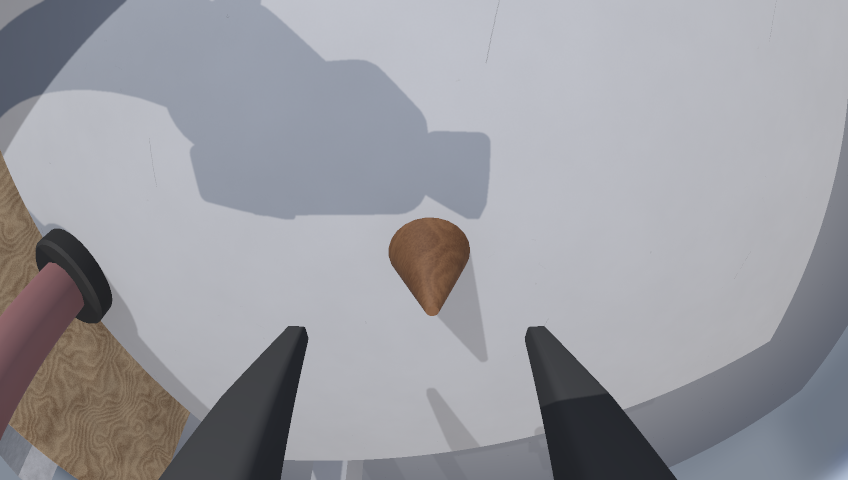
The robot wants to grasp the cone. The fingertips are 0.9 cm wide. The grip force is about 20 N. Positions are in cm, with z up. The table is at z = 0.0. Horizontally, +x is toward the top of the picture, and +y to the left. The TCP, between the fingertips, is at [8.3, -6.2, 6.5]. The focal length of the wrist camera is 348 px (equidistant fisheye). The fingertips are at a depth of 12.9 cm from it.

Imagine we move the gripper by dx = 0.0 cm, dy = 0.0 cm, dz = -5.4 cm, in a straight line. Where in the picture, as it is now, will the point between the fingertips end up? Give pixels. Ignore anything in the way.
[416, 254]

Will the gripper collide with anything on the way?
No
